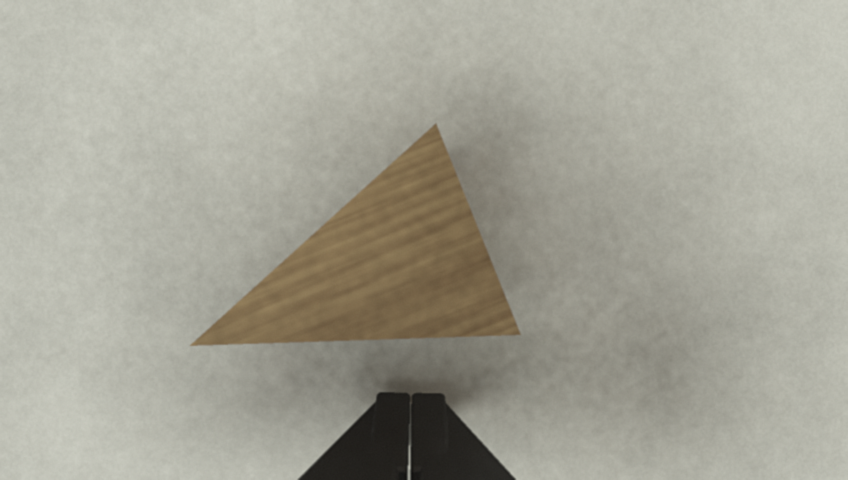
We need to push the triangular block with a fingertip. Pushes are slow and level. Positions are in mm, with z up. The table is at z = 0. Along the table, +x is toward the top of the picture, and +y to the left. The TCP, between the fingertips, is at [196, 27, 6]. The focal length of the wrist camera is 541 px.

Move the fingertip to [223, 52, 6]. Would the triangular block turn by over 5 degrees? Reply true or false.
true
